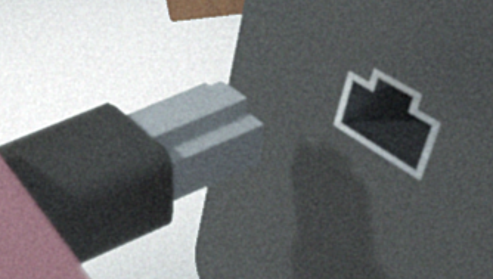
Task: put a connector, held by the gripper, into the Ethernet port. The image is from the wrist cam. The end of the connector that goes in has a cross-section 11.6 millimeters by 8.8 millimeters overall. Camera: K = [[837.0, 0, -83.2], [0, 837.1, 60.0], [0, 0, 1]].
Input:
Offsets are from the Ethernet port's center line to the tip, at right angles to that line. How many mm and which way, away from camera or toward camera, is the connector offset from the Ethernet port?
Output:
10.3 mm away from the camera.
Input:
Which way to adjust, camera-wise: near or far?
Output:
Near.
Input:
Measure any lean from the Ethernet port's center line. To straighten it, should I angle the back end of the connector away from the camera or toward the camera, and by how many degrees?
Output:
Toward the camera, 8 degrees
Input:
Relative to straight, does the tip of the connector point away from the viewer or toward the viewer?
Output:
toward
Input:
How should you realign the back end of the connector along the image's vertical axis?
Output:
Tilt it up
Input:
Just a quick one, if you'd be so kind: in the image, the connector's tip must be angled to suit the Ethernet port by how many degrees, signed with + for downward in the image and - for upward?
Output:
+6°
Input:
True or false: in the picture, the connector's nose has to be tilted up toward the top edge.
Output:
False
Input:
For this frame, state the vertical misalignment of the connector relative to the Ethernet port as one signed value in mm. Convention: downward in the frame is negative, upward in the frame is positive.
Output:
+6.1 mm
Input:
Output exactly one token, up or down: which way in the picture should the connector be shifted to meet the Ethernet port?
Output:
down
